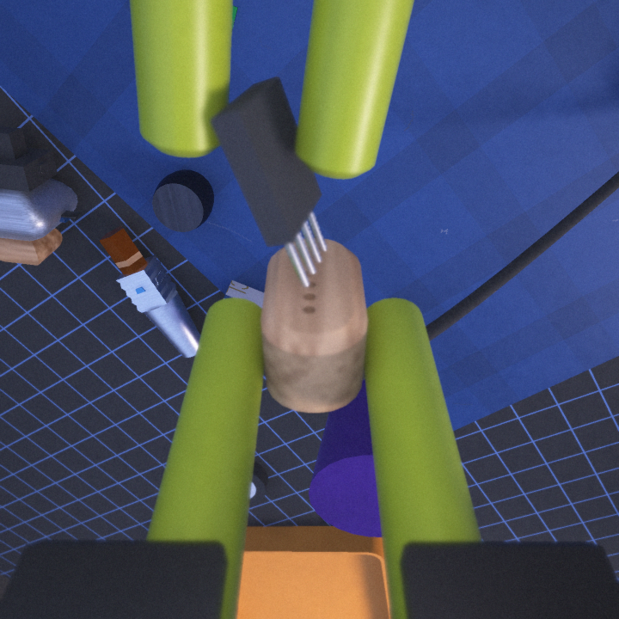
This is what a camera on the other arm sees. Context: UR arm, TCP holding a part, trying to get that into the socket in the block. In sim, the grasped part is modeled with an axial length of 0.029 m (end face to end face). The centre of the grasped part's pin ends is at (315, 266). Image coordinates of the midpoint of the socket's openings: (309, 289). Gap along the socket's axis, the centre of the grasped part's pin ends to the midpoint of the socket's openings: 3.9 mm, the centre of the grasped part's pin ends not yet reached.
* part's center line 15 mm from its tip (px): (282, 186)
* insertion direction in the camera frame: [0.00, 0.78, 0.62]
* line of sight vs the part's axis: 61.6°
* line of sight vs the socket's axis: 53.3°
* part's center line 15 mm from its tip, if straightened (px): (315, 183)
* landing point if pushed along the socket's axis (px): (315, 285)

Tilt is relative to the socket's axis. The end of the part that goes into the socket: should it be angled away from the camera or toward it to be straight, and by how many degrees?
Away from the camera, 3.9°

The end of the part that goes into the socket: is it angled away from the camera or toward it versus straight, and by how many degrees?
Toward the camera, 3.9°

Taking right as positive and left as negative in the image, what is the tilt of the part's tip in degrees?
19.5°

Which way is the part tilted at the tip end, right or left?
Right

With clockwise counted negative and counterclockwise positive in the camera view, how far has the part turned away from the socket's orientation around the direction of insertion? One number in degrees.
-17.3°

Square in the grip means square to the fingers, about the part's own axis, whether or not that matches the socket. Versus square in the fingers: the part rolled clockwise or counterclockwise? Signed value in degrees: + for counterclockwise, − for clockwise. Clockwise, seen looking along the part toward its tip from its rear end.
-18.7

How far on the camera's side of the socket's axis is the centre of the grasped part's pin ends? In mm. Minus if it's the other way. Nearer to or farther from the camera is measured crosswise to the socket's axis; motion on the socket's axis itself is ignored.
-1.3

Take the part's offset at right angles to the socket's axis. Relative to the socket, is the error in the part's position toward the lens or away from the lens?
Away from the lens
